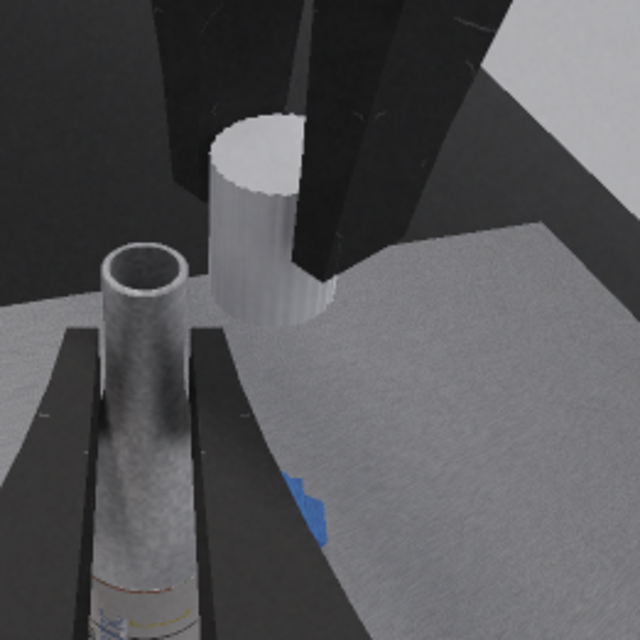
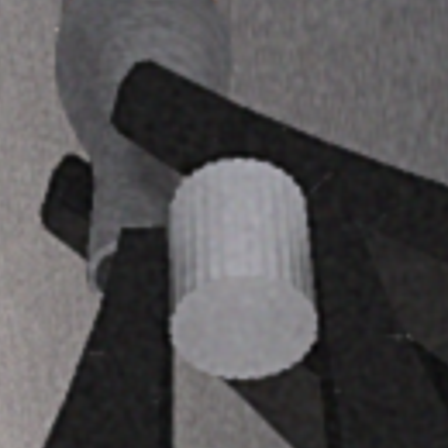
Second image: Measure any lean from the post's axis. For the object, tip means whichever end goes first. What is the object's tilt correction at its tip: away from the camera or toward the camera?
The tip needs 3.3° away from the camera.
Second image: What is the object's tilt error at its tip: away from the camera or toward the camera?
The tip is off by 3.3° toward the camera.
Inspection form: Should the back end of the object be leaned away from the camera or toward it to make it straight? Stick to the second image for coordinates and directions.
The back end should be leaned 3.3° toward the camera.
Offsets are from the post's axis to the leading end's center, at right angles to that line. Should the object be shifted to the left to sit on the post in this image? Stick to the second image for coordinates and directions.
Yes
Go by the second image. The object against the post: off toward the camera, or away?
toward the camera
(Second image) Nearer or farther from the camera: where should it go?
farther
